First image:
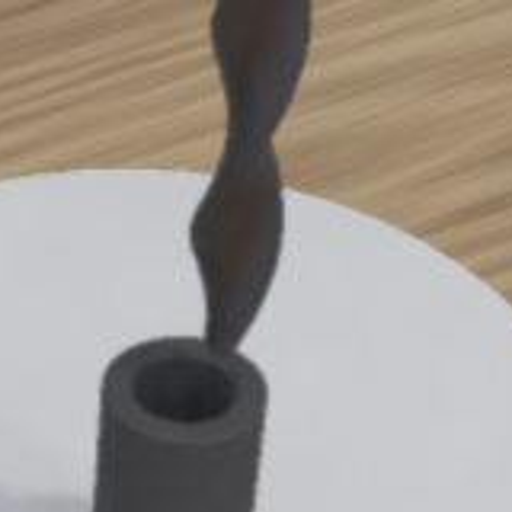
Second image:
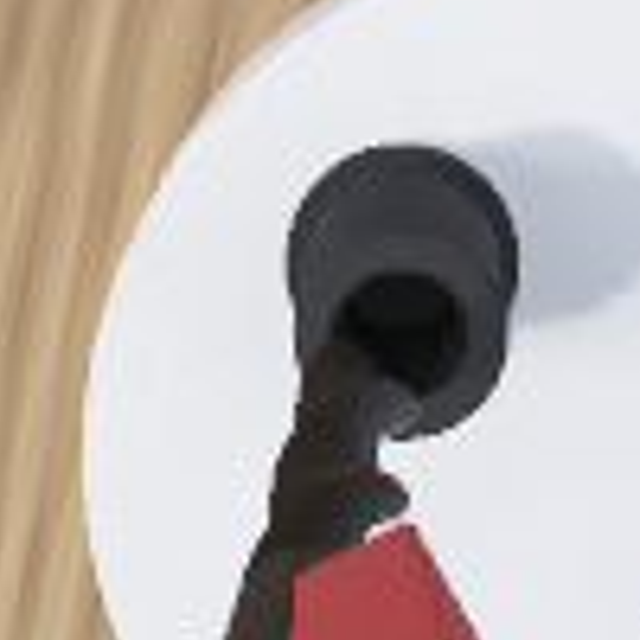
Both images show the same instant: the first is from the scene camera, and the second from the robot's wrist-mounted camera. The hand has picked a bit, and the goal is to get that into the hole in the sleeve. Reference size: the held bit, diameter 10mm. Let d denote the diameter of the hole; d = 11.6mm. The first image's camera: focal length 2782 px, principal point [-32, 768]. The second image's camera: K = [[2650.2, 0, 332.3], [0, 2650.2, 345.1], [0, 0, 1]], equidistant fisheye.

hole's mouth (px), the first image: [184, 385]
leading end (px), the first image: [224, 328]
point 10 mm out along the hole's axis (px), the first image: [191, 313]
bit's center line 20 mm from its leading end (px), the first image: [242, 176]
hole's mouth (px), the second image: [401, 338]
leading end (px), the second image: [361, 386]
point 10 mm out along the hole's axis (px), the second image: [400, 368]
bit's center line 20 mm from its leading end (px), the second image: [348, 450]
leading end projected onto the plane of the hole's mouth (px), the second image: [363, 358]
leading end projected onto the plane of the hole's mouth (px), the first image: [217, 392]
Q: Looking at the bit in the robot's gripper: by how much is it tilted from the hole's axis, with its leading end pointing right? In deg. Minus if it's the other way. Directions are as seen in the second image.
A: 2
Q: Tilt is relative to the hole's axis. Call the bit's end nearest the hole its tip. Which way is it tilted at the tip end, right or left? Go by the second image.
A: right
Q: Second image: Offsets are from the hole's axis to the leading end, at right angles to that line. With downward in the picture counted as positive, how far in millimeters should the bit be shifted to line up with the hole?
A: -1.9 mm
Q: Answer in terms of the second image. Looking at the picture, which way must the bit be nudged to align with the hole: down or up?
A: Up
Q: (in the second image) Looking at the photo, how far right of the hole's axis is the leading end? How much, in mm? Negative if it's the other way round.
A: -3.2
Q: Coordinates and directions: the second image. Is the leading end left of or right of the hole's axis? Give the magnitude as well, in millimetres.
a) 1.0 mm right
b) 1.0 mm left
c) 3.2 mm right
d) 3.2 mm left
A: d
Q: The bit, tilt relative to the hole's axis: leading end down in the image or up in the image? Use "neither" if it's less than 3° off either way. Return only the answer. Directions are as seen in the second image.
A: neither
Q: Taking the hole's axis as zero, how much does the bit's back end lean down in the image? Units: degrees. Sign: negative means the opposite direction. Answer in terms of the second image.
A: -1
